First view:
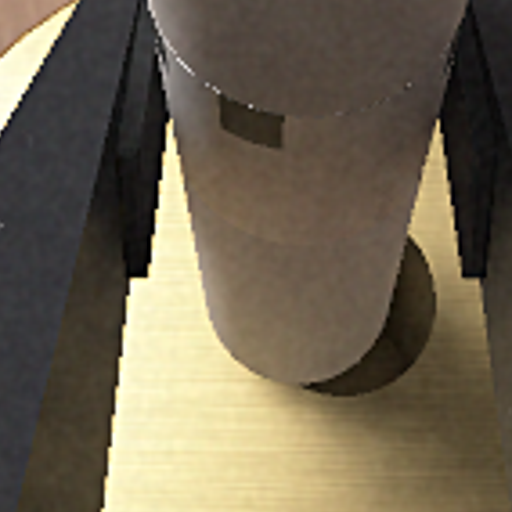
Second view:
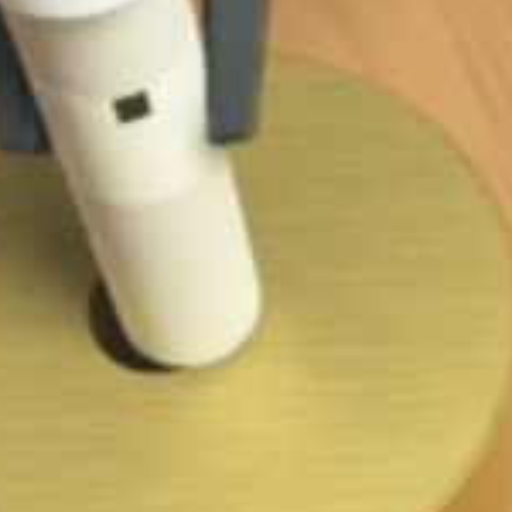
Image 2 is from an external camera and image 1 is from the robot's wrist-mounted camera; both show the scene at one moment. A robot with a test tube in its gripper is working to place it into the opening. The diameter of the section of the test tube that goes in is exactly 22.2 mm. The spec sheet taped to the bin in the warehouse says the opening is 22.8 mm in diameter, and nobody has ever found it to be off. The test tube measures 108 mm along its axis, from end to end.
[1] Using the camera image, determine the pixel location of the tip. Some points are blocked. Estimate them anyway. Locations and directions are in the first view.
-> (297, 287)
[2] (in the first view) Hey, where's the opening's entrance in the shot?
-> (341, 296)
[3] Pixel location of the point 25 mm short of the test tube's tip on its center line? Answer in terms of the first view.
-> (299, 221)
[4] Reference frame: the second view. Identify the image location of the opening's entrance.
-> (158, 308)
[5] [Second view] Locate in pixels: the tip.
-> (190, 304)
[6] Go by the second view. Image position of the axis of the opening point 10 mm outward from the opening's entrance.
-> (149, 280)
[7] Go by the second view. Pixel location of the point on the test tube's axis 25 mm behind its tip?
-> (168, 230)
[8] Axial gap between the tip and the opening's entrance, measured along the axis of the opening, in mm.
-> 1.9 mm
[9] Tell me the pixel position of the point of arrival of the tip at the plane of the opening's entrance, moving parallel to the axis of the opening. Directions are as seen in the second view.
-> (192, 309)
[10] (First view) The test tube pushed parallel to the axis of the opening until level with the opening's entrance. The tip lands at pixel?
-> (297, 292)
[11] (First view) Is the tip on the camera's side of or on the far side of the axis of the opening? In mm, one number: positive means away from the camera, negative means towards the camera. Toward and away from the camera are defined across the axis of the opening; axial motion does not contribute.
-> 0.1
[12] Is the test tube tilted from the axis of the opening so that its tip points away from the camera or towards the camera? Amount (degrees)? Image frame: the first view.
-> 1° away
